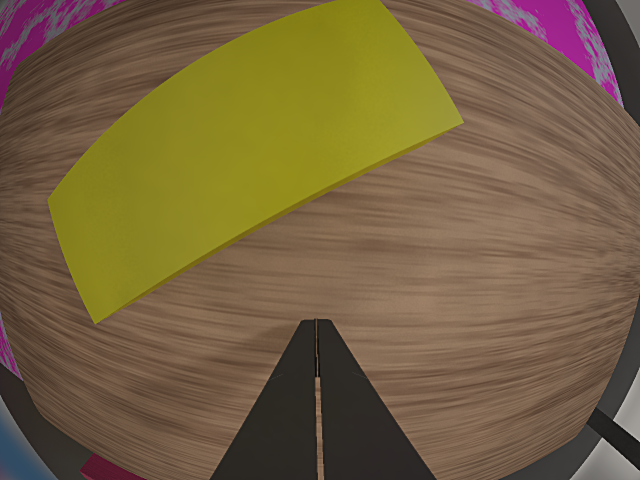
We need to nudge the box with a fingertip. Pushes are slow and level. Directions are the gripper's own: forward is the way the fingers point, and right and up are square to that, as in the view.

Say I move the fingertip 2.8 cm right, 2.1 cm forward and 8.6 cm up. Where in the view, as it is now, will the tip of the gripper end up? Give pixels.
(382, 100)

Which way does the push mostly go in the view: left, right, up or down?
up

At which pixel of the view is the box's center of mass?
(218, 158)

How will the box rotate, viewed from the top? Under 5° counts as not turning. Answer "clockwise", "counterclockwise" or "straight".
counterclockwise

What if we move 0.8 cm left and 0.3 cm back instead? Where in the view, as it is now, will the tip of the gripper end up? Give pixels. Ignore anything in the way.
(295, 328)

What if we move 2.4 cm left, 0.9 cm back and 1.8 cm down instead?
(258, 368)
